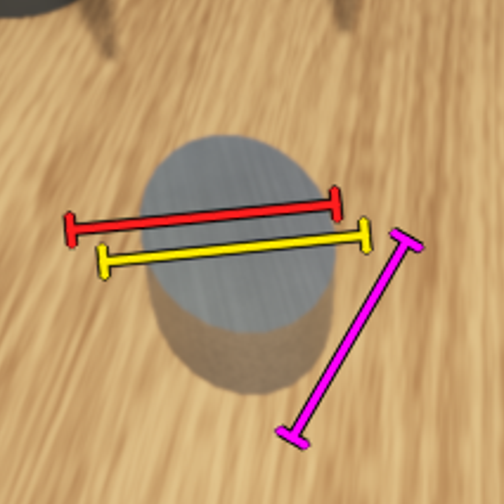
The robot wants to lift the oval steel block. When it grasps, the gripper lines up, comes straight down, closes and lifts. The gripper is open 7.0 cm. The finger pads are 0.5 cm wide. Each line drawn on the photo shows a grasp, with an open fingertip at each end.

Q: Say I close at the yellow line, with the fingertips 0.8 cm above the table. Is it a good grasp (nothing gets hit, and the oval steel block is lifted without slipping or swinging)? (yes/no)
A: yes
